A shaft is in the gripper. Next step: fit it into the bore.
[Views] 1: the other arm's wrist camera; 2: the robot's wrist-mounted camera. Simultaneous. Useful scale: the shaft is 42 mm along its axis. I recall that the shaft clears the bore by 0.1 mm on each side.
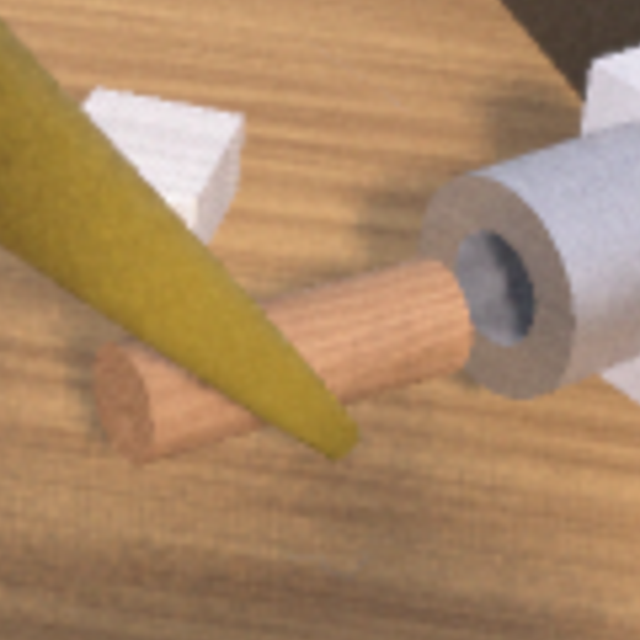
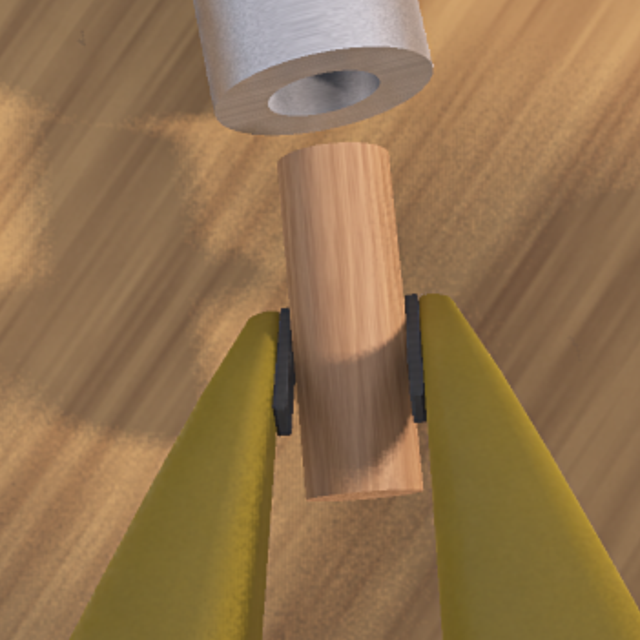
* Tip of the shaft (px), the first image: (437, 315)
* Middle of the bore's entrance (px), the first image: (494, 288)
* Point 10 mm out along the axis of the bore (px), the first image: (430, 311)
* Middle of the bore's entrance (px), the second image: (323, 93)
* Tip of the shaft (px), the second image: (332, 159)
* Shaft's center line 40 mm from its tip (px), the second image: (363, 479)
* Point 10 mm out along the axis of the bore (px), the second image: (339, 168)
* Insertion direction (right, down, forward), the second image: [-0.18, -0.96, 0.23]
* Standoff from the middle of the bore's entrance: 8.2 mm
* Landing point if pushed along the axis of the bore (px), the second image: (320, 99)
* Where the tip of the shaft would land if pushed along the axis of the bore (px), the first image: (489, 296)

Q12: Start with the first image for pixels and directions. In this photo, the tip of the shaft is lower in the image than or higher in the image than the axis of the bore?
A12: Lower

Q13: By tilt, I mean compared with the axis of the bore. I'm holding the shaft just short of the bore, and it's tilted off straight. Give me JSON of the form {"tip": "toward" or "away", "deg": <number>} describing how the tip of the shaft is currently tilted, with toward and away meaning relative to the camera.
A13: {"tip": "toward", "deg": 5}

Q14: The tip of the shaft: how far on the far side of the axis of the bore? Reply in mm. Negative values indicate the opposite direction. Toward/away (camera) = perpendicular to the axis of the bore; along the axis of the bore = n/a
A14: 1.5

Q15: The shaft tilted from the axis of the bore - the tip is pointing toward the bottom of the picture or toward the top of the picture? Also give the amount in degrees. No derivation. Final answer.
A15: Down, 4°

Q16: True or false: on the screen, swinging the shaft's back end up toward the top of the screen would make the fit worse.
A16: True

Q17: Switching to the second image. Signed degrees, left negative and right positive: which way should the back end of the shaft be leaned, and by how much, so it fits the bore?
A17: +6°

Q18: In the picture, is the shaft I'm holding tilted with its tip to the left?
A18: No
